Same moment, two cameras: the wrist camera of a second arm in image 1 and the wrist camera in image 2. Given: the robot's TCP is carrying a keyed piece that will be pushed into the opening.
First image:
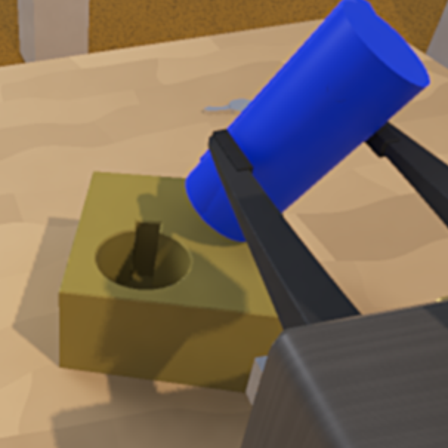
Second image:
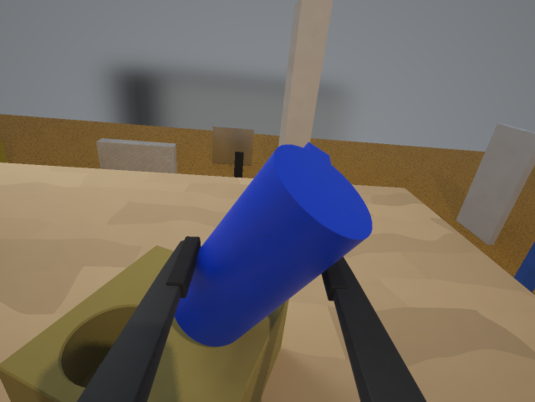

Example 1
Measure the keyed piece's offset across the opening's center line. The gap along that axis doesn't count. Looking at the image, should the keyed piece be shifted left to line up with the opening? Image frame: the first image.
Yes
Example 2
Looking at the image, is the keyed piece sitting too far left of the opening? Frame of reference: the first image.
No
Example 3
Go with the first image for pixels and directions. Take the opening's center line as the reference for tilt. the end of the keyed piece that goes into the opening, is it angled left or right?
left
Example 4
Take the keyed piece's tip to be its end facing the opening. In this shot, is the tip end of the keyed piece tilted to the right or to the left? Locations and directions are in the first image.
It's tilted to the left.
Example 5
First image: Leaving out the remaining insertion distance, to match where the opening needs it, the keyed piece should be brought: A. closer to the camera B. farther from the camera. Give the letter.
A
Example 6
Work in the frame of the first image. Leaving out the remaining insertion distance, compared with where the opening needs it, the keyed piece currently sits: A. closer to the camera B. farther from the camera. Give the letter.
B
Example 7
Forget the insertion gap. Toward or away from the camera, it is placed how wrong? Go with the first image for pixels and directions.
Too far away from the camera
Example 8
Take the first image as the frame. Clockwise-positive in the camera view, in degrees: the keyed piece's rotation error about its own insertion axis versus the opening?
-21.1°
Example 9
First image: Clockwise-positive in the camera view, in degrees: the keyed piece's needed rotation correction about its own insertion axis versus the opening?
21.1°
